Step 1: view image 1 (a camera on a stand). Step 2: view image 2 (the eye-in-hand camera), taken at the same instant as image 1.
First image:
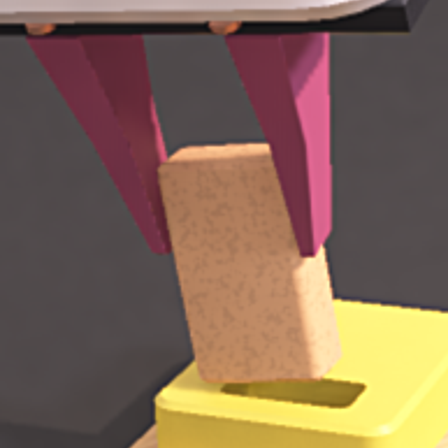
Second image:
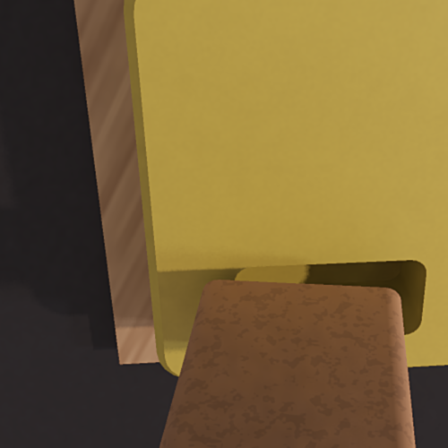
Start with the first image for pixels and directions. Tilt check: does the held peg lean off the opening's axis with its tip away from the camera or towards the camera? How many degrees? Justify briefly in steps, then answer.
If it were straight, the held peg would be seen about 67° from end-on
It's seen about 70° from end-on
Its rear end leans 70 - 67 = 3° away from the camera, so its tip points towards the camera
Answer: 3° towards
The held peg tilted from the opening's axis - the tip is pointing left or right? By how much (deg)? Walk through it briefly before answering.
Tip at (271, 371)
30 mm back along its center line: (243, 222)
If it were straight, that would be at (266, 222)
The difference has a component of 23.3 px left
At about 5.41 px/mm, that's 23.3 / 5.41 = 4.3 mm
Its rear end leans asin(4.3 / 30) = 8° that way, so its tip points right
Answer: 8° right
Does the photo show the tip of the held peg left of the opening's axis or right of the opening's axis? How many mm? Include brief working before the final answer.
Tip at (271, 371), opening at (294, 388)
Gap along the axis ≈ 3.0 mm
Pushed straight in, it lands at (272, 385)
Its miss has a component of 21.5 px left
Scale that way ≈ 5.26 px/mm
Offset = 21.5 / 5.26 = 4.1 mm
Answer: 4.1 mm left
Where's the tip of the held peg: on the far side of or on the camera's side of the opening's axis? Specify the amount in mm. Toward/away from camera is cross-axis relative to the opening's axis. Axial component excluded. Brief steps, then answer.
The first image: tip at (271, 371), opening at (294, 388)
The second image: tip at (301, 316), opening at (330, 302)
Let g be the gap along the axis, d the offset away from the first image's camera, and s the offset to the right in the first image
s ≈ -4.1 mm
In the first image it looks 3.4 mm out along the axis: 0.92 g + 0.4 d = 3.4
In the second image it looks 1.1 mm out along the axis: 0.6 g - 0.78 d - 0.15 s = 1.1
Solving: g = 3.0 mm, d = 1.7 mm
Answer: 1.7 mm to the far side
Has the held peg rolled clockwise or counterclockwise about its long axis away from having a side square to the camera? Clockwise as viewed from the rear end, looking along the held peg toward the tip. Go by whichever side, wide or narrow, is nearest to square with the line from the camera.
clockwise
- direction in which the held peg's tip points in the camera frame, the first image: [0.15, 0.92, 0.35]
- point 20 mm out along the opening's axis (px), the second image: (353, 405)
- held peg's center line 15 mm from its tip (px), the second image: (294, 396)
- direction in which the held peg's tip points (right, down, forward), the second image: [0.06, -0.47, 0.88]
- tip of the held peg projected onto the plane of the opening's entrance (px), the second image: (299, 303)
